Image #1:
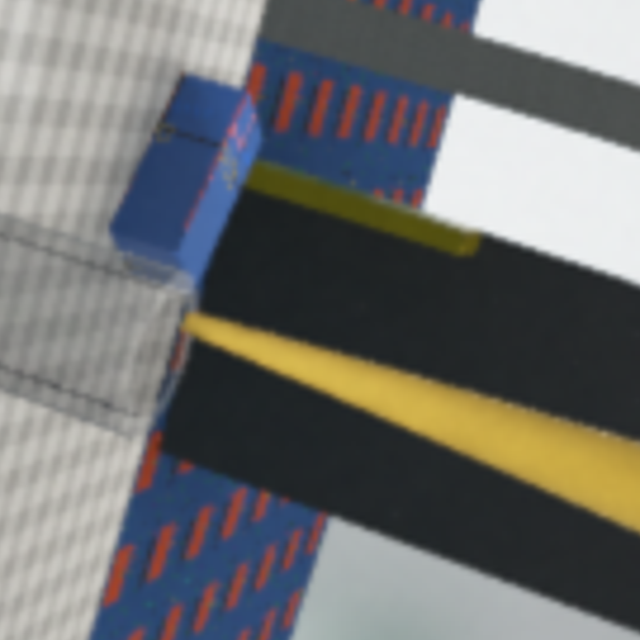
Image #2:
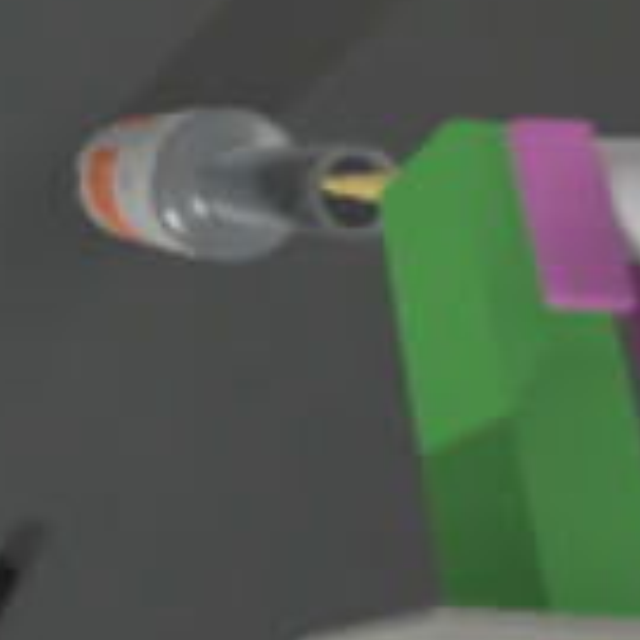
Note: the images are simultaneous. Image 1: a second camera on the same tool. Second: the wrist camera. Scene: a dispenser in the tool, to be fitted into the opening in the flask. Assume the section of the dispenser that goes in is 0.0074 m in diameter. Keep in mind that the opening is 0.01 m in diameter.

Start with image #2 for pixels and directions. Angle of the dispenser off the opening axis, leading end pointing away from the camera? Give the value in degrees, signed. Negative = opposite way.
-1

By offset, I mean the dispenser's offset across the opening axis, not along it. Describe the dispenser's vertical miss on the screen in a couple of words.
Too far up

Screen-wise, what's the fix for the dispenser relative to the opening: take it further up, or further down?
Take it further down on the screen.

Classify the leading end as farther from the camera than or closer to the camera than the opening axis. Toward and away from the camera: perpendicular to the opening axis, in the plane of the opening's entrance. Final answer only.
closer

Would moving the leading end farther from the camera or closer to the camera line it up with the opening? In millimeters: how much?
farther, 5.0 mm

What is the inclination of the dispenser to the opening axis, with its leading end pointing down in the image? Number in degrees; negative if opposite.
0

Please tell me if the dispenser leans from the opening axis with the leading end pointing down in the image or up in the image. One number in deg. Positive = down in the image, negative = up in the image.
0

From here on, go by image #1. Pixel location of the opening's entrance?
(159, 356)

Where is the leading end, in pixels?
(187, 321)

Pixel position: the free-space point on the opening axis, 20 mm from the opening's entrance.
(406, 443)

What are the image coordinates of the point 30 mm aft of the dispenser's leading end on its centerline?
(576, 462)

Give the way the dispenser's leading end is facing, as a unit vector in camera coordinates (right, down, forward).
[-0.86, -0.35, 0.37]

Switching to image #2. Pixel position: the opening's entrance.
(356, 191)

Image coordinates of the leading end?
(327, 184)

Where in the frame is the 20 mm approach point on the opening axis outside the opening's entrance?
(426, 195)

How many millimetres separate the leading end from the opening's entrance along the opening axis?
2.5 mm

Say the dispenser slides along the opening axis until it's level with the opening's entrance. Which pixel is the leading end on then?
(320, 183)

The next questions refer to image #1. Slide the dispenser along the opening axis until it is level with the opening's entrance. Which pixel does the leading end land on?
(156, 310)
